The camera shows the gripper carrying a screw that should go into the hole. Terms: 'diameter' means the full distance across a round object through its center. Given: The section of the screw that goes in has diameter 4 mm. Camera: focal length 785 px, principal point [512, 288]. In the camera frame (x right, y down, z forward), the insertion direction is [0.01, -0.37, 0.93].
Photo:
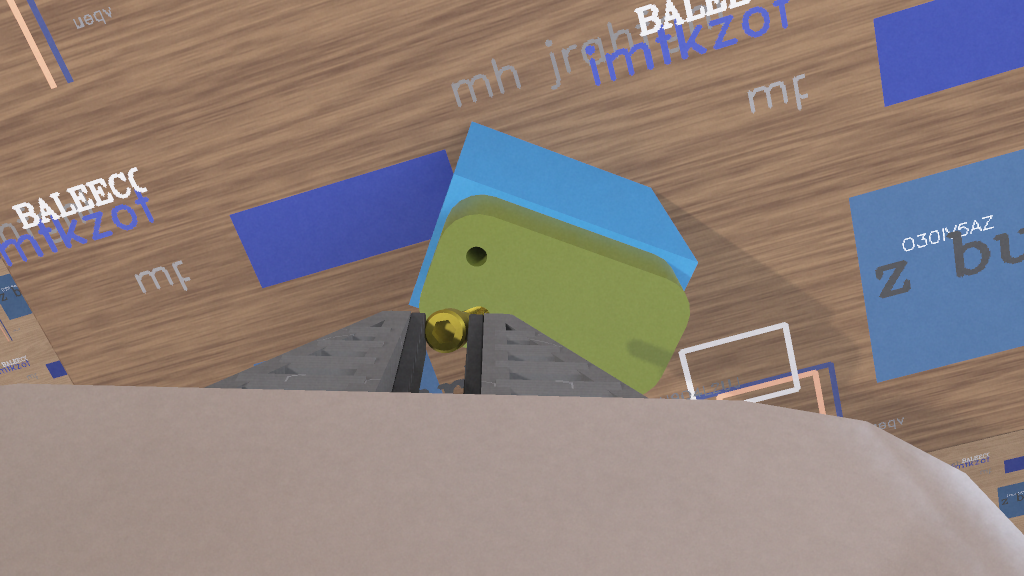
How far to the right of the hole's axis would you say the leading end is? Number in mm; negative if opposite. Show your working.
Leading end at [479, 317], hole at [476, 256]
Gap along the axis ≈ 36.7 mm
Pushed straight in, it lands at [487, 249]
Its miss has a component of 10.1 px to the right
Scale that way ≈ 4.63 px/mm
Offset = 10.1 / 4.63 = 2.2 mm
=> 2.2
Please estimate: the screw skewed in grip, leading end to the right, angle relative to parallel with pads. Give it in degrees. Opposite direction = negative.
11
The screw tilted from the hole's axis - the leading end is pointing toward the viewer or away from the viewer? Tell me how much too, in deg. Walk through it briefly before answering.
Leading end at [479, 317]
20 mm back along its center line: [452, 328]
If it were straight, that would be at [473, 371]
The difference has a component of 35.8 px toward the viewer
At about 6.08 px/mm, that's 35.8 / 6.08 = 5.9 mm
Its rear end leans asin(5.9 / 20) = 17° that way, so its leading end points away from the viewer
=> 17 deg away
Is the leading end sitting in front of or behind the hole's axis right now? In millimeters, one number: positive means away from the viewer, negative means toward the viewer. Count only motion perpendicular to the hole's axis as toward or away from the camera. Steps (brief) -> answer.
Leading end at [479, 317], hole at [476, 256]
Gap along the axis ≈ 36.7 mm
Pushed straight in, it lands at [487, 249]
Its miss has a component of 8.6 px toward the viewer
Scale that way ≈ 4.37 px/mm
Offset = 8.6 / 4.37 = 2.0 mm
=> -2.0
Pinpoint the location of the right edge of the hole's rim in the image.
[487, 258]
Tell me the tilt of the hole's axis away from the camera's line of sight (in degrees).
19
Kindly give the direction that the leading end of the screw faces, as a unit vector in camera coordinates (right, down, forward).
[0.16, -0.04, 0.99]
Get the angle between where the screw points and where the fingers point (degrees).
22
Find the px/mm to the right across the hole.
4.6
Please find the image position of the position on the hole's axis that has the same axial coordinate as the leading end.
[465, 326]
